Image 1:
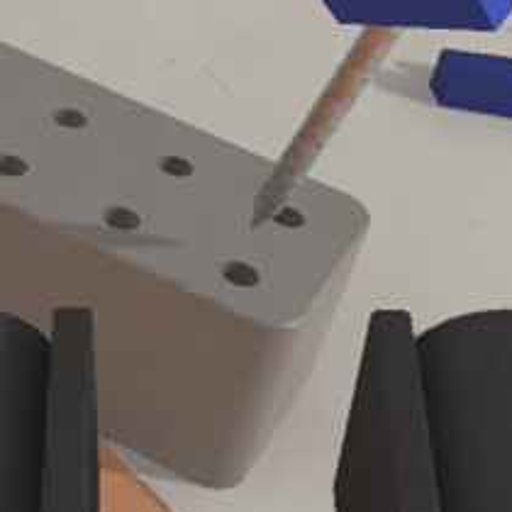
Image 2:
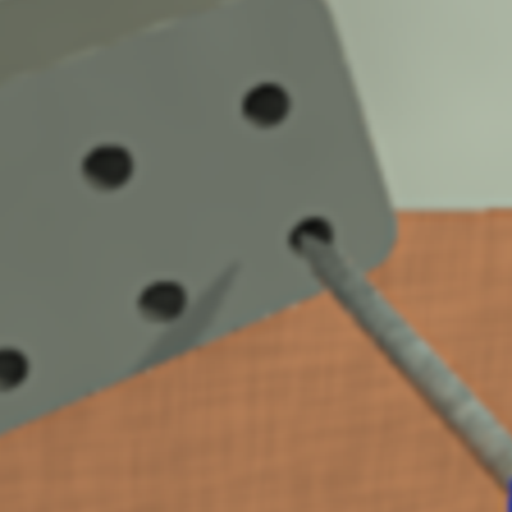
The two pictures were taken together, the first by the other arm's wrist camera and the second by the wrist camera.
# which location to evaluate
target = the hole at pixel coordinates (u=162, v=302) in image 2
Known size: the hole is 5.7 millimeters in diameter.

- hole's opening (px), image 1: (121, 218)
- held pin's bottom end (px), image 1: (252, 227)
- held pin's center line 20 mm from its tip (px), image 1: (309, 141)
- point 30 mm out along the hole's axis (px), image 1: (170, 31)
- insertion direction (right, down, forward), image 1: [-0.20, 0.80, 0.57]
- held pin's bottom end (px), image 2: (301, 234)
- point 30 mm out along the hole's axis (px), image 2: (201, 461)
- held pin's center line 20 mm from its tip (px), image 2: (395, 339)
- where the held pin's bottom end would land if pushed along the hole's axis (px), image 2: (291, 215)
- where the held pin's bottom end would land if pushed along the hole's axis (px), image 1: (242, 256)
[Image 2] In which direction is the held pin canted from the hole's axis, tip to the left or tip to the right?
left
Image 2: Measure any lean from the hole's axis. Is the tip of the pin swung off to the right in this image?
No.
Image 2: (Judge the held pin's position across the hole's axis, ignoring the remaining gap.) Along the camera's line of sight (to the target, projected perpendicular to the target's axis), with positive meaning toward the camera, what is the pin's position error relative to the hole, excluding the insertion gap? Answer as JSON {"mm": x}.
{"mm": 4.3}
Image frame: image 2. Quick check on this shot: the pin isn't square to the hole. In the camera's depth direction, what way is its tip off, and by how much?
Toward the camera, 15°
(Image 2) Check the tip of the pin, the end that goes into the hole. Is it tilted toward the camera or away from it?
Toward the camera
